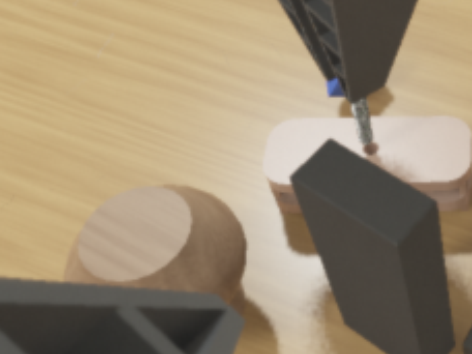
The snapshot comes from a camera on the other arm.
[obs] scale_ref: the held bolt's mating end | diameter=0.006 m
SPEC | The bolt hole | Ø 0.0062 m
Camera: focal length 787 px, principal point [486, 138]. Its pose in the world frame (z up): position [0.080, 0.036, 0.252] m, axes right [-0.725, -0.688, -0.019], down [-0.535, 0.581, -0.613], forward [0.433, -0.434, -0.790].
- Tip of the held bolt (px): [366, 139]
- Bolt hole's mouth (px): [370, 148]
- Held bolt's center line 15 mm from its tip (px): [361, 112]
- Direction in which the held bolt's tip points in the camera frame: [0.02, 0.67, 0.74]
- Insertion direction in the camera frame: [0.02, 0.61, 0.79]
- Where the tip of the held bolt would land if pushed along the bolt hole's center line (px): [368, 149]
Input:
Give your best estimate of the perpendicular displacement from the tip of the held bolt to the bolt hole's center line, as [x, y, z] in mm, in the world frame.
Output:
[0.1, -1.1, 0.0]
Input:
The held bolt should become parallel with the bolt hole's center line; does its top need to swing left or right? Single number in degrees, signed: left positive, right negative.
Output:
1
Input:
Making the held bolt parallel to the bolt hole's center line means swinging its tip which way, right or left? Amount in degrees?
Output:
Right, 1 degree
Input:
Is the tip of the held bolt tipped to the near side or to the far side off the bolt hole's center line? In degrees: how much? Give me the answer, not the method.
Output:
Near side, 4 degrees
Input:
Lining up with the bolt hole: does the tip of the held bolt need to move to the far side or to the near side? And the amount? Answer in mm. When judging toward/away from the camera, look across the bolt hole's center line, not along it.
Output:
Far side, 1 mm
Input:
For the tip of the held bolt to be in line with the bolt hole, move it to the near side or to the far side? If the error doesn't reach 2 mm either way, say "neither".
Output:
neither
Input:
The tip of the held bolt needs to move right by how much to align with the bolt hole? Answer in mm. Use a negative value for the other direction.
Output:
1
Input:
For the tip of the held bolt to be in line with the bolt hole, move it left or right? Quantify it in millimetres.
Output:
Right, 1 mm
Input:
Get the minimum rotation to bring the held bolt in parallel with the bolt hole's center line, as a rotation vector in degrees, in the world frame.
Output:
[-3, -3, 0]
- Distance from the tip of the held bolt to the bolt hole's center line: 1 mm
